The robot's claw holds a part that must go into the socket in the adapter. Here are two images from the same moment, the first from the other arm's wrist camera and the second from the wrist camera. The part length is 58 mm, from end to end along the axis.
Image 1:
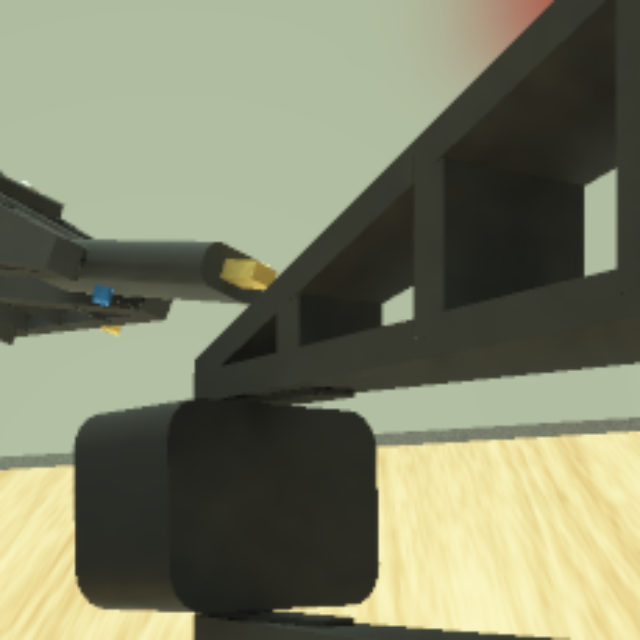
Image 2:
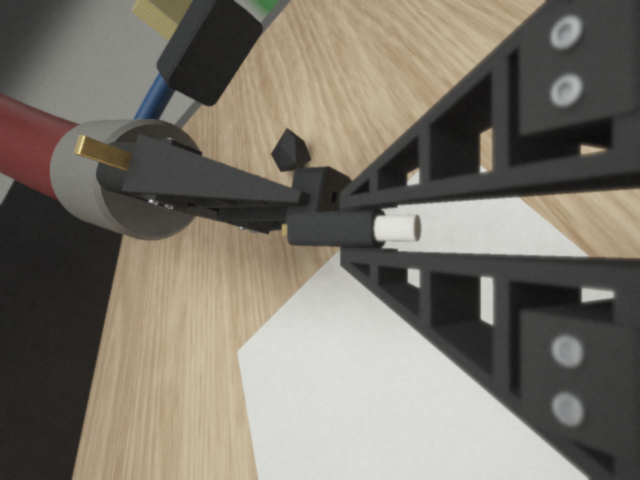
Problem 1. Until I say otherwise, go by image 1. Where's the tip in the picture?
[264, 275]

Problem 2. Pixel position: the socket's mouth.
[154, 498]

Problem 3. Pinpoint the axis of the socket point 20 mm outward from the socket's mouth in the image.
[50, 505]

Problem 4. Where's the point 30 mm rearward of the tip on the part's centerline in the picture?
[117, 268]

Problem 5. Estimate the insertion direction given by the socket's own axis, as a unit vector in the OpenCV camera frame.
[0.63, -0.03, -0.78]

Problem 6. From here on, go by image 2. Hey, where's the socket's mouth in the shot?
[334, 196]

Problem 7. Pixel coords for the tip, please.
[284, 230]

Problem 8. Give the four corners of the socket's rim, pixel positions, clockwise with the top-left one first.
[333, 191], [337, 192], [335, 202], [331, 200]

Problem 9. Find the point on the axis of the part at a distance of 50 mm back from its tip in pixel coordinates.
[392, 228]

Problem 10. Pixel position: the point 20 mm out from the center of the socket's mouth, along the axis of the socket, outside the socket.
[376, 196]

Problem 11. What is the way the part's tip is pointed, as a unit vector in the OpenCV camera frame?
[-0.63, 0.00, 0.78]

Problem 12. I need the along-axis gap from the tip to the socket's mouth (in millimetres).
3.0 mm

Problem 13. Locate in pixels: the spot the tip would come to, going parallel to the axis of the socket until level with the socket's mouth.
[278, 229]

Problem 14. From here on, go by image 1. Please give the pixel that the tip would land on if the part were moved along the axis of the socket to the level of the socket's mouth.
[282, 270]

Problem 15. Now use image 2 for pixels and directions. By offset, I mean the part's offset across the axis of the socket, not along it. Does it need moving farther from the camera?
Yes.

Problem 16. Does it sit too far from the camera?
No.

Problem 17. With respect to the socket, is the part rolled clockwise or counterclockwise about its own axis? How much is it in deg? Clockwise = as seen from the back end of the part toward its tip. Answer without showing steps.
counterclockwise, 13 deg

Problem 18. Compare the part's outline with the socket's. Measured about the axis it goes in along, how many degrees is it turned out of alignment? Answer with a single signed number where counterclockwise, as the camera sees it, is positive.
+13 degrees

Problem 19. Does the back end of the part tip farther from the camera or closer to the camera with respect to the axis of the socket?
closer

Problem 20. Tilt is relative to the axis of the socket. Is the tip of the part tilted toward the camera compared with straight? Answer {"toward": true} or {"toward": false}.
{"toward": false}

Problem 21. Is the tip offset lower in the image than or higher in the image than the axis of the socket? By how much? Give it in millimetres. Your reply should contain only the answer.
lower, 12.5 mm

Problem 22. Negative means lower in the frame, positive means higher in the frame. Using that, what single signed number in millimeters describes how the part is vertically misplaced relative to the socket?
-12.5 mm

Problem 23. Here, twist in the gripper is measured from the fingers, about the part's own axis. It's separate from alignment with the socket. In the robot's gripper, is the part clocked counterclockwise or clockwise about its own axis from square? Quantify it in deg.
0 deg
